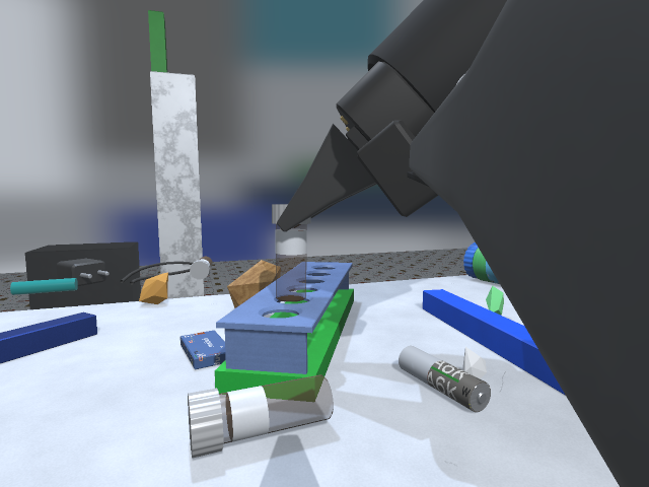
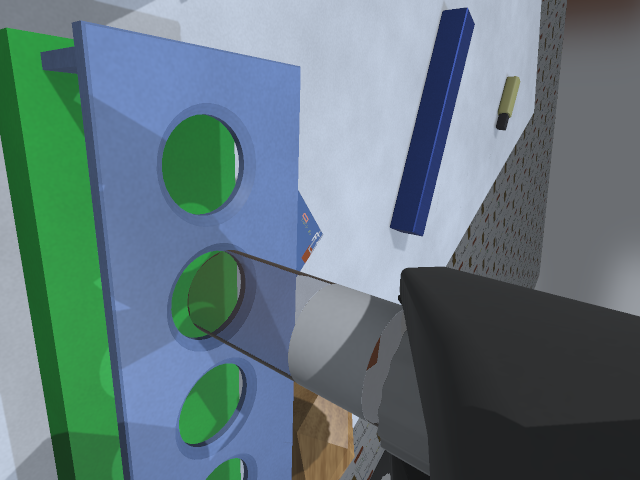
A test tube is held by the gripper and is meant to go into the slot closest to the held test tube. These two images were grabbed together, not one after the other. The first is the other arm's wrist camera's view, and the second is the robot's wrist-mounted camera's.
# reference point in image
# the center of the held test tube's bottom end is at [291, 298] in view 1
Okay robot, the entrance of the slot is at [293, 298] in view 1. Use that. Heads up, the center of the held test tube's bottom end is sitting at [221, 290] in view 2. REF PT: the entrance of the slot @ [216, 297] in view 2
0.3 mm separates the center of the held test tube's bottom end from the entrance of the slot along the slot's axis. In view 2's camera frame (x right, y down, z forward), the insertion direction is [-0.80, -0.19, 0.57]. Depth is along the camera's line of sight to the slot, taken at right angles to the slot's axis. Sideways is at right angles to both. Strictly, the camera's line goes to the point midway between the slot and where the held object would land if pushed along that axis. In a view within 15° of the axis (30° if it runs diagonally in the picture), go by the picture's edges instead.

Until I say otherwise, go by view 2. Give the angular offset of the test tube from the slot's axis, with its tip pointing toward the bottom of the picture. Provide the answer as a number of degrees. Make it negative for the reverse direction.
-1

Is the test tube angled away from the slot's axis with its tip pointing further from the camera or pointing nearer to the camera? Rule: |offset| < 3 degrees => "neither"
neither

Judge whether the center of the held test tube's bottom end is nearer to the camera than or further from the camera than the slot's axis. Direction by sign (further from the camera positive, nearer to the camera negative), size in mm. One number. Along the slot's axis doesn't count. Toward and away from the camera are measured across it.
0

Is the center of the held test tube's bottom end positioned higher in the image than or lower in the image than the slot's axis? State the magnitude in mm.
higher, 2 mm

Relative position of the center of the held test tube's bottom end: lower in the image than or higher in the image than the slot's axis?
higher
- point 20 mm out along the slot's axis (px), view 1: [292, 265]
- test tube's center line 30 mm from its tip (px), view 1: [291, 248]
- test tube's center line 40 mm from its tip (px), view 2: [387, 362]
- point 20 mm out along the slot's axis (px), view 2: [287, 326]
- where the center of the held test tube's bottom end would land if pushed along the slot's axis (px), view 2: [220, 290]
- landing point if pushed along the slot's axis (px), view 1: [291, 299]
